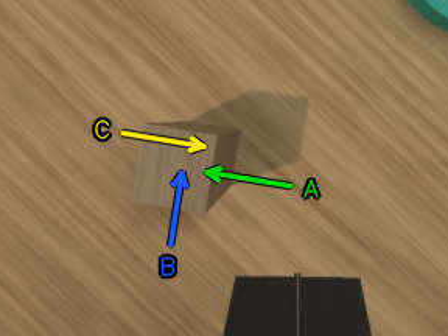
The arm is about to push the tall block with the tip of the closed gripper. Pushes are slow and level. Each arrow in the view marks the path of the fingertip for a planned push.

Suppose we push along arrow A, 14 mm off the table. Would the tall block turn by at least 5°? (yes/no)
yes
